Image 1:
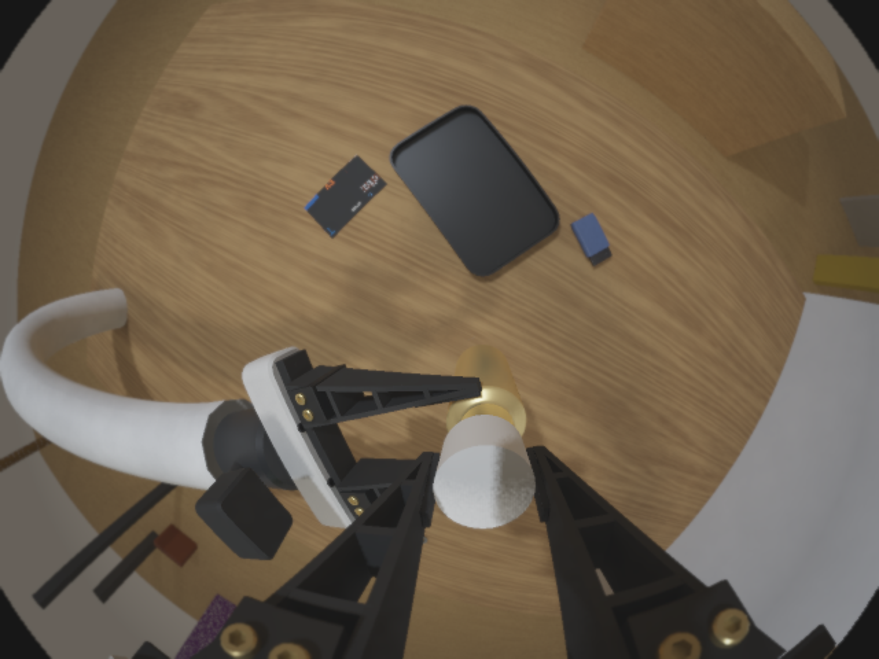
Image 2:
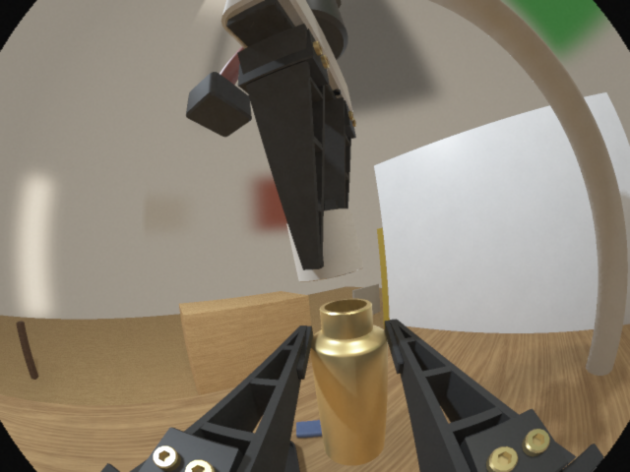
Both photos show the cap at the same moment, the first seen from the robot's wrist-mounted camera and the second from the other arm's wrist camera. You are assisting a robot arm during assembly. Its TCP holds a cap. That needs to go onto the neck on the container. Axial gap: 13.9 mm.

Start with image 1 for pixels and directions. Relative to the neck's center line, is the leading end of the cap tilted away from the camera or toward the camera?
away

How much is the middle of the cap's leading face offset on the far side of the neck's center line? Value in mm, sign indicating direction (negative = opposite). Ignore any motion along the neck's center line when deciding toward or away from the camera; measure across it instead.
-4

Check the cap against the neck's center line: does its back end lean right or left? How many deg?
0.0°

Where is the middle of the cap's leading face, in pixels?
(483,452)

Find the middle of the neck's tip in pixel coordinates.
(487,441)

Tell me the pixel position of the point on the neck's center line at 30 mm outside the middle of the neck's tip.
(490,493)

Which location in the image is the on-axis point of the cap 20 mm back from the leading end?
(484,483)

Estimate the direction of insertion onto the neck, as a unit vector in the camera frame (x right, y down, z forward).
[0.10, -0.18, 0.98]

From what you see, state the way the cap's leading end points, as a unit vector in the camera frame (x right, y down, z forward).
[0.11, -0.07, 0.99]

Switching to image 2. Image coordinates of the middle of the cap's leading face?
(331,274)

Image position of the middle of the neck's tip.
(345,305)

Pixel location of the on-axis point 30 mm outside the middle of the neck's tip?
(338,233)

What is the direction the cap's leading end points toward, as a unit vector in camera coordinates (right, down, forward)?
[0.21, 0.97, -0.07]

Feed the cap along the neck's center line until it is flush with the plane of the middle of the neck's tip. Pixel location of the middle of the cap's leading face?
(334,306)

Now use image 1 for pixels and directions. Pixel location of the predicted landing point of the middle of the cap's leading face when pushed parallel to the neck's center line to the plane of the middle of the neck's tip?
(482,432)
